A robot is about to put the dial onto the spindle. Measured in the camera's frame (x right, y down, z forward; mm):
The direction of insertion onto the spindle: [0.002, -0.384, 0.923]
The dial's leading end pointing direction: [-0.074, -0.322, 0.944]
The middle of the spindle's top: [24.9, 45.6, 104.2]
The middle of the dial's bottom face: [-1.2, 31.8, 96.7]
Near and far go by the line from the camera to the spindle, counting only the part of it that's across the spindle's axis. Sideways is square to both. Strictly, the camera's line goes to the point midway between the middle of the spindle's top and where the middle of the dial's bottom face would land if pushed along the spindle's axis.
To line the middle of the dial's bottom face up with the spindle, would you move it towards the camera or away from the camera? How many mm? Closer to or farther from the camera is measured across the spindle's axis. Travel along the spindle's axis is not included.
19.5 mm away

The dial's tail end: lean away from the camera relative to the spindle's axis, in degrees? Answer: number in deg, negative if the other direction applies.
-3.0

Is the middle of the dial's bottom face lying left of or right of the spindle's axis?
left

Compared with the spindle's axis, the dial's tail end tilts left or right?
right
